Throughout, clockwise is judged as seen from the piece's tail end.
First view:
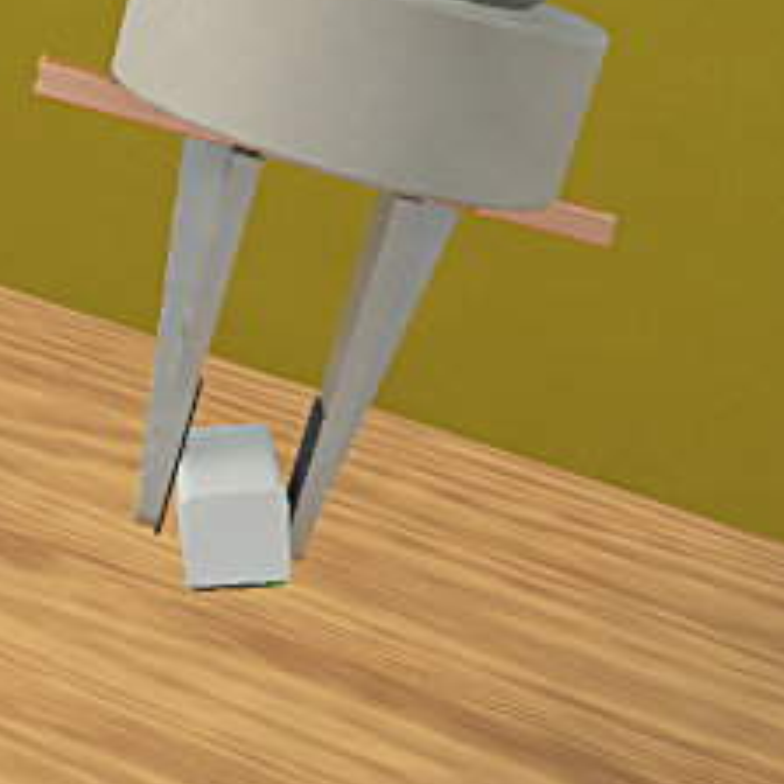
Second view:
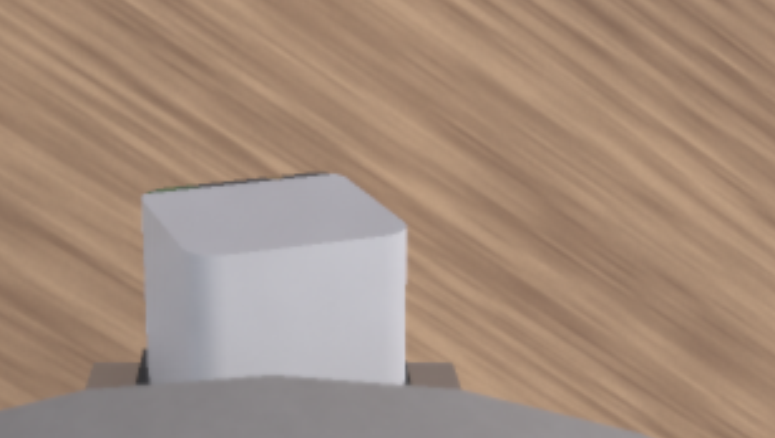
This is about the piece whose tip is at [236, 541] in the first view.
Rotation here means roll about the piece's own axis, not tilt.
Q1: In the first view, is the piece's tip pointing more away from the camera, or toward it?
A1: toward
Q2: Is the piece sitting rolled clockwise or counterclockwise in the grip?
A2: clockwise
